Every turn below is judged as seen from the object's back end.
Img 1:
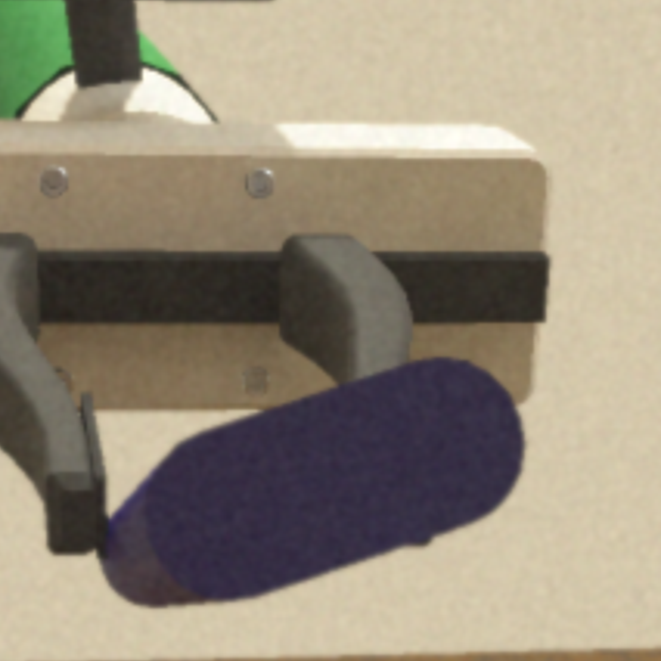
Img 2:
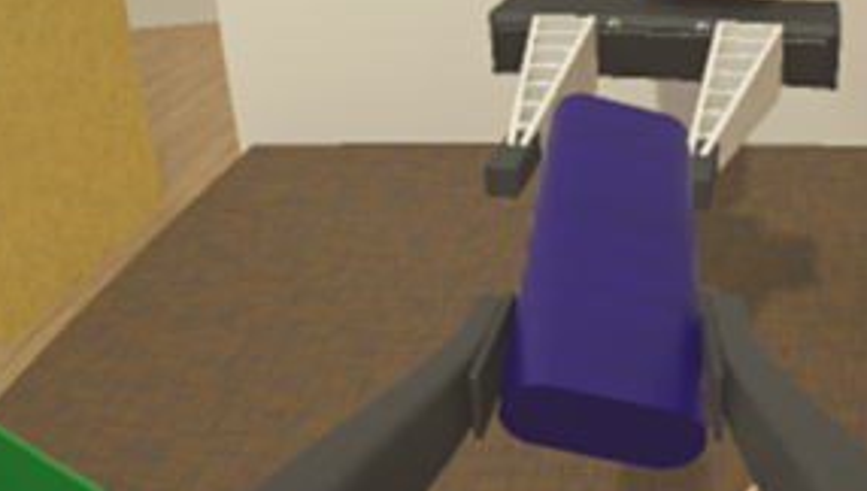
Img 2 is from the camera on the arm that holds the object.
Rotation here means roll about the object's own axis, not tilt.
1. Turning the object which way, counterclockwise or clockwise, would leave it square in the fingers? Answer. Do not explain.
Counterclockwise
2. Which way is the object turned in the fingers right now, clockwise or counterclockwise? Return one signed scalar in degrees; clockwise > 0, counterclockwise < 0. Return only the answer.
17
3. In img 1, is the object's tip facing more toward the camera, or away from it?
Toward
